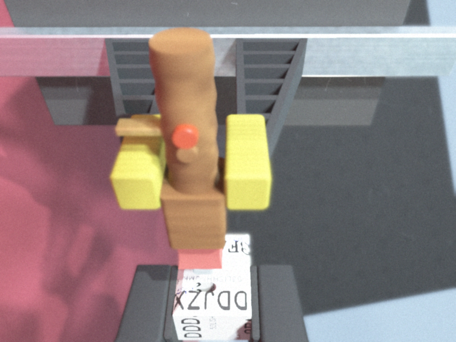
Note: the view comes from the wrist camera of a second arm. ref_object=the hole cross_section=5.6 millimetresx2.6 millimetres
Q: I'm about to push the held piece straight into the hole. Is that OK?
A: Yes. It's lined up and straight, so guide it straight in.
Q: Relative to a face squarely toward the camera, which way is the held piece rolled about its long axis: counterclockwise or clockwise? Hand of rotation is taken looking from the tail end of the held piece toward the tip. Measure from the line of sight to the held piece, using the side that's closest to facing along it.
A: Clockwise
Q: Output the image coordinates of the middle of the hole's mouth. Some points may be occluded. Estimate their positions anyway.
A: (204, 286)
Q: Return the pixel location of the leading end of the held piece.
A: (203, 271)
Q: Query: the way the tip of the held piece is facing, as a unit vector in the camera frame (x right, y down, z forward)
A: [0.01, 0.73, 0.68]
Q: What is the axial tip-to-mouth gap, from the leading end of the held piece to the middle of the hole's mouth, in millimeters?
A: 7 mm
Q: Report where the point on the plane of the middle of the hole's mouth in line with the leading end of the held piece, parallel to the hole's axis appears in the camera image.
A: (204, 286)
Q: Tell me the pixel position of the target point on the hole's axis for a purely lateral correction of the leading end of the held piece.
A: (203, 271)
